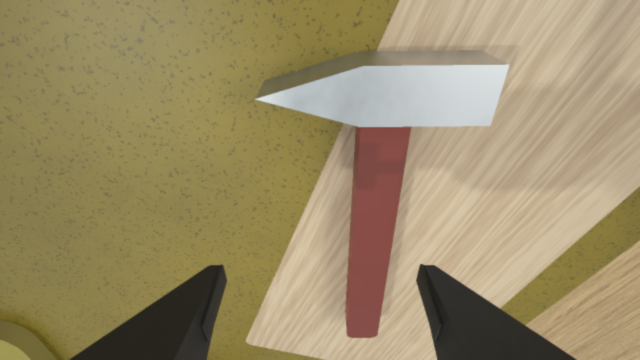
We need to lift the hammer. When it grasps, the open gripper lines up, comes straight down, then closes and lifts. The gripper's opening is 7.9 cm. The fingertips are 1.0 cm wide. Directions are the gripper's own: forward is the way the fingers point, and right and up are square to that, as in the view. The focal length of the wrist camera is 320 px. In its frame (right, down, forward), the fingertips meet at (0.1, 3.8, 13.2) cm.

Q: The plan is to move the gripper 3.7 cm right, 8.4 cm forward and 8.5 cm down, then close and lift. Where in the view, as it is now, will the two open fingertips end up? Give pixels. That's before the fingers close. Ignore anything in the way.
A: (317, 258) and (419, 258)

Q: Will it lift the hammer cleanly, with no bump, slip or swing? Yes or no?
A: No

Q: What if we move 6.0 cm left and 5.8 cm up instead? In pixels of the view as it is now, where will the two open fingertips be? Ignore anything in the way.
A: (1, 147) and (255, 146)

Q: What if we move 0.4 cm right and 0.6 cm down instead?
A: (237, 281) and (424, 281)

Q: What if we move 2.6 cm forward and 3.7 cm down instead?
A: (249, 279) and (394, 279)

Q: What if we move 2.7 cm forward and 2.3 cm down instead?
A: (245, 261) and (397, 260)
